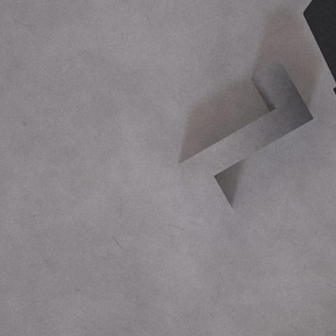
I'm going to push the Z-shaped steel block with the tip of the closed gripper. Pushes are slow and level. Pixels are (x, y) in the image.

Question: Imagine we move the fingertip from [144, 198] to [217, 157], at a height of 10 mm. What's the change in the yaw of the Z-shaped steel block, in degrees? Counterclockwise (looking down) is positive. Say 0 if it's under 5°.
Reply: 0
